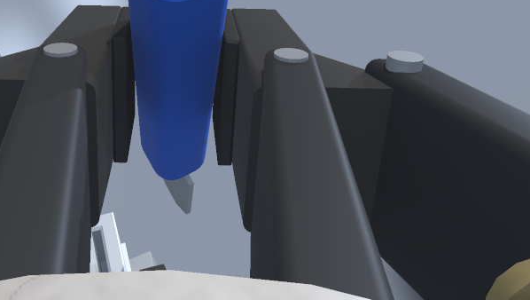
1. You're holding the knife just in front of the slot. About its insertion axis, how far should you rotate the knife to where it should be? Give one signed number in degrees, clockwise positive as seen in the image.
+13°

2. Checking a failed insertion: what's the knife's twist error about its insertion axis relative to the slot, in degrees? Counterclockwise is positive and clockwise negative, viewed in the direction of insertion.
13°

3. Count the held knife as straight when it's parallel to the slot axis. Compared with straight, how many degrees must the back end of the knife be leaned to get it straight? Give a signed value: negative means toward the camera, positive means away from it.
+18°

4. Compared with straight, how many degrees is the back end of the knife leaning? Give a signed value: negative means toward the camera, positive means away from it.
-18°

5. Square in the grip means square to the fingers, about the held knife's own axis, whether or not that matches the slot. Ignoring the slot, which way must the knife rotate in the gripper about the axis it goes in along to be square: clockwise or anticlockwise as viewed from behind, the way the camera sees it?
clockwise

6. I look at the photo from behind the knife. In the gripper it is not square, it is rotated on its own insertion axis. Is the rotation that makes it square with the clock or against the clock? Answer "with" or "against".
with

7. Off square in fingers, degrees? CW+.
-29°

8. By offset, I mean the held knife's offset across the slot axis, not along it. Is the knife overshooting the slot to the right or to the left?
right

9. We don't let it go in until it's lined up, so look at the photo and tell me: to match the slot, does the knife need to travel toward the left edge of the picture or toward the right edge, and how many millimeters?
Toward the left edge, 24 mm

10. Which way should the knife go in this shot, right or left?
It should go left.

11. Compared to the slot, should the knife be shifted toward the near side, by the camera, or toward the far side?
Toward the near side, 7 mm.

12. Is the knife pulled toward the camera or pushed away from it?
pushed

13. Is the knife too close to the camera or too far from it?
Too far
